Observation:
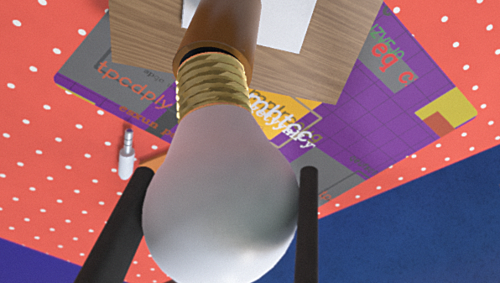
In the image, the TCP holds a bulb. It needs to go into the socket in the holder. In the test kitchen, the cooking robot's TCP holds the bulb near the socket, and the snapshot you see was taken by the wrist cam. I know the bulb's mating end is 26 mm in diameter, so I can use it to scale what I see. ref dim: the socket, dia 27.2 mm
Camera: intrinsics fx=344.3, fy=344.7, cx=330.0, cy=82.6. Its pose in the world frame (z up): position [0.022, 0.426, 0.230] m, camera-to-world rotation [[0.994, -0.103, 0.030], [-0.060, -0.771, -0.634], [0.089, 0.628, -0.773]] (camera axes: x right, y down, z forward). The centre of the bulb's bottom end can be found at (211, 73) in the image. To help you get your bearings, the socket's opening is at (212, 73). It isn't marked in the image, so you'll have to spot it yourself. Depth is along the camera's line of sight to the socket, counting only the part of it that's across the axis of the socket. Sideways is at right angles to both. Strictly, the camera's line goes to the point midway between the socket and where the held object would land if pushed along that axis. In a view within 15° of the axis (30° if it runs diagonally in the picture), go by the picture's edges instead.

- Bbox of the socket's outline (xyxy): [179, 46, 245, 97]
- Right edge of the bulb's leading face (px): (240, 75)
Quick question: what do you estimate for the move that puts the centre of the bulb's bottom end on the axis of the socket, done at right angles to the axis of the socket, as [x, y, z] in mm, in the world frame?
[-2.7, -6.3, 0.0]
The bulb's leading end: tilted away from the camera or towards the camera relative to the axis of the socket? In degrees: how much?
Towards, 6°
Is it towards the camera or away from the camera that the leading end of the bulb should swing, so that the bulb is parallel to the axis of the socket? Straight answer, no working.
Away
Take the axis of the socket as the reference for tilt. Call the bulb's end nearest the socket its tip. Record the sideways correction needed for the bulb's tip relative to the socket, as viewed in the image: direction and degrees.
Right, 16°
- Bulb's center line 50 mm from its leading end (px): (224, 191)
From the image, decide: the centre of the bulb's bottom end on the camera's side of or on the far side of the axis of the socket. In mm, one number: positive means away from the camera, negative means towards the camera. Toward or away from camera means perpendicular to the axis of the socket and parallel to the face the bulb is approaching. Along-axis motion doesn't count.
-6.8
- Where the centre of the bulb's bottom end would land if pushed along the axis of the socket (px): (215, 60)
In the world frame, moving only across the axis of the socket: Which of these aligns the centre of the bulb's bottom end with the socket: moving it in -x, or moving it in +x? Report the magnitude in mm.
-x, 2.7 mm
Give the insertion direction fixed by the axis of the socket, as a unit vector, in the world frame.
[0.00, 0.00, -1.00]
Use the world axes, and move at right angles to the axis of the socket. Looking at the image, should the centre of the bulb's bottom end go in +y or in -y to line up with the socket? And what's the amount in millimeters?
-y, 6.3 mm
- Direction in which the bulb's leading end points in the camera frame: [-0.29, -0.75, 0.60]
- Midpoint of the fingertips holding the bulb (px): (230, 180)
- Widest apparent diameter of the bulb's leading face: 63 px
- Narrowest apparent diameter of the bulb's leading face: 40 px
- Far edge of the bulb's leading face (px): (204, 92)
